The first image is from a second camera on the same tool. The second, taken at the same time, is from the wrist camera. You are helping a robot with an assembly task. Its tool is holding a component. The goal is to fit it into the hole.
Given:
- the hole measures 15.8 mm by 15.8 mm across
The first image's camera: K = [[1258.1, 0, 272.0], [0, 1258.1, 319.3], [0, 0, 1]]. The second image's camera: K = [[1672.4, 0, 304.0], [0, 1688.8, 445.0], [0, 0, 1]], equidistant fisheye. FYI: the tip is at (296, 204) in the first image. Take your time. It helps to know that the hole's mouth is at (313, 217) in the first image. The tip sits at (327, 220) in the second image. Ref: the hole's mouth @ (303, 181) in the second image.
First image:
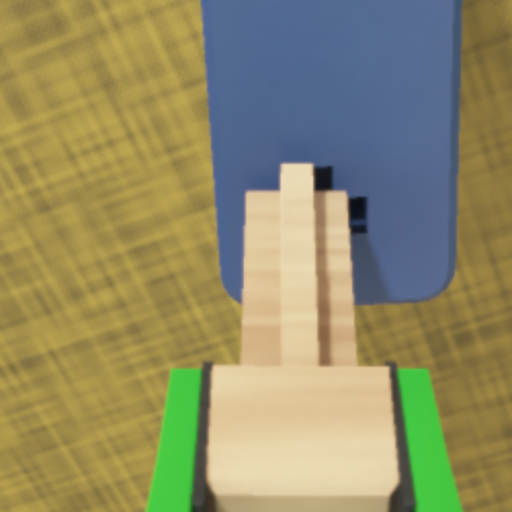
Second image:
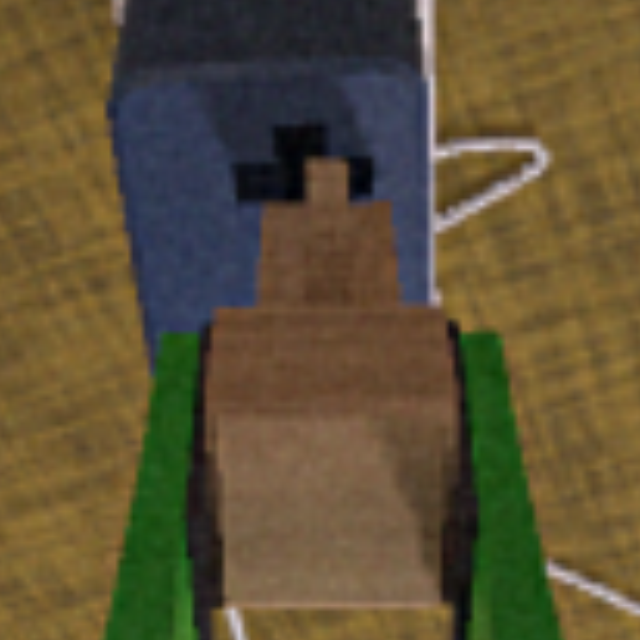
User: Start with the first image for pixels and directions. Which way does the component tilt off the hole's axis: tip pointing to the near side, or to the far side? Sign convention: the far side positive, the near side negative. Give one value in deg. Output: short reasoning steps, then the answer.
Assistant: Tip at (296, 204)
50 mm back along its center line: (300, 471)
If it were straight, that would be at (301, 377)
The difference has a component of 102.3 px to the far side
At about 7.55 px/mm, that's 102.3 / 7.55 = 13.5 mm
Its rear end leans asin(13.5 / 50) = 16° that way, so its tip points to the near side
Final answer: -16
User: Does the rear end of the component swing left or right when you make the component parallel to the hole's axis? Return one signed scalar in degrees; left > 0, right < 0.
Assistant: -1
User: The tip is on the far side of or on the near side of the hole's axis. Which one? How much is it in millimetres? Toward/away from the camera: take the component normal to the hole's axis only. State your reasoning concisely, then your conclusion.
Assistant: The first image: tip at (296, 204), hole at (313, 217)
The second image: tip at (327, 220), hole at (303, 181)
Let g be the gap along the axis, d the offset away from the first image's camera, and s the offset to the right in the first image
s ≈ -2.5 mm
In the first image it looks -2.1 mm out along the axis: 0.39 g + 0.92 d + 0.02 s = -2.1
In the second image it looks 4.5 mm out along the axis: 0.6 g - 0.79 d + 0.06 s = 4.5
Solving: g = 3.1 mm, d = -3.5 mm
Final answer: Near side, 3.5 mm
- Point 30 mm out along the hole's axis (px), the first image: (319, 309)
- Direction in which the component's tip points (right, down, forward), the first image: [0.00, -0.68, 0.73]
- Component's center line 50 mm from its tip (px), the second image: (331, 446)
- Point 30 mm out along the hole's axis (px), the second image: (302, 364)
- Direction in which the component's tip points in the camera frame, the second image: [0.01, -0.51, 0.86]
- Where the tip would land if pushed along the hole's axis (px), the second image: (327, 204)
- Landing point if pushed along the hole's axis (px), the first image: (295, 196)
